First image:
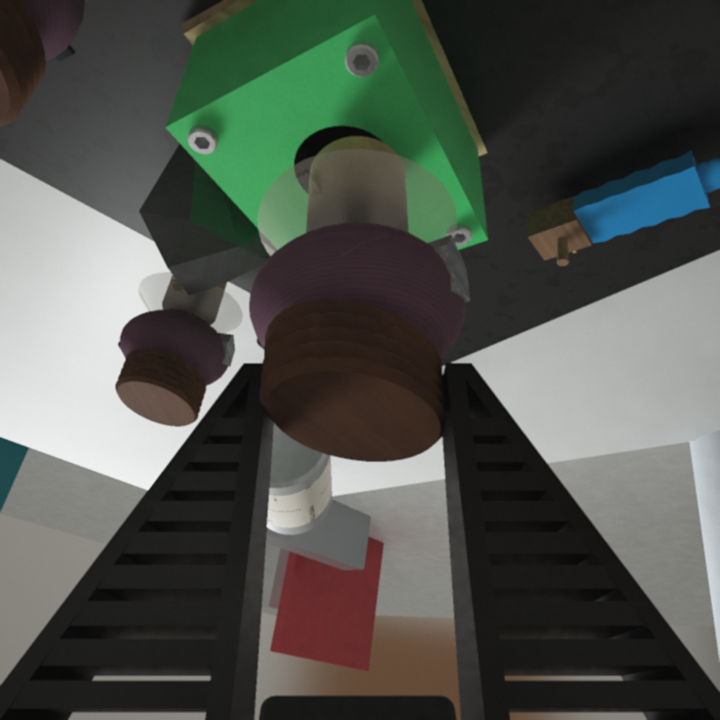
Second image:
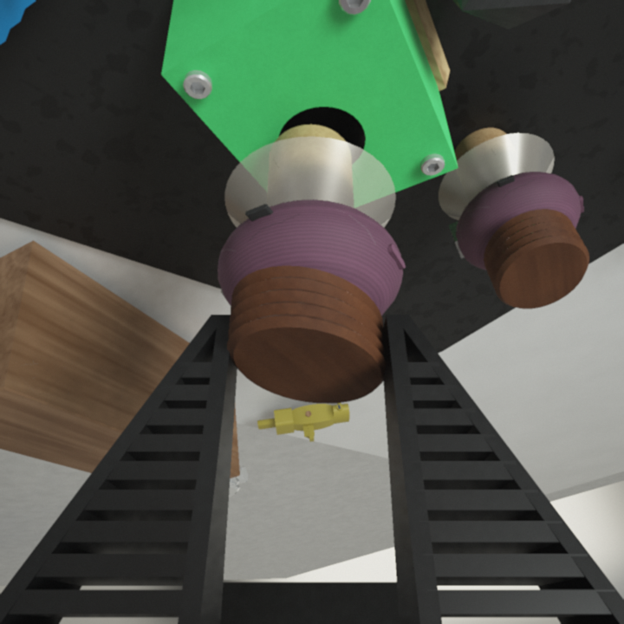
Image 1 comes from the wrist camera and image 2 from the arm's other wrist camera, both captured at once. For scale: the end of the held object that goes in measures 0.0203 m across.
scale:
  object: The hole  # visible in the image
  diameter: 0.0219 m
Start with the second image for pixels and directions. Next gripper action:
Tilt the held object's rear end 2° right, pivoting on its tip. Shift the held object 3.1 mm right and 1.1 mm towards the camera. Then push it straight in.
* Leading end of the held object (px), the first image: [357, 174]
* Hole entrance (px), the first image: [344, 169]
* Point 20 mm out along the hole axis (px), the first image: [339, 236]
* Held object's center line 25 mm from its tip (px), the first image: [357, 264]
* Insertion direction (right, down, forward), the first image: [0.04, -0.84, 0.54]
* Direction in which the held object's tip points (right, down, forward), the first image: [0.00, -0.85, 0.52]
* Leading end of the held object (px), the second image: [310, 156]
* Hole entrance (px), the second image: [321, 143]
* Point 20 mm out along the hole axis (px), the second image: [326, 204]
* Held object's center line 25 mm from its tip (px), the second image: [310, 234]
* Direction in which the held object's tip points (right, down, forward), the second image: [0.00, -0.85, 0.52]
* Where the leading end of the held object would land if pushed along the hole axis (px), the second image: [309, 148]
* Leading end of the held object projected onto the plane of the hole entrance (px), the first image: [357, 164]
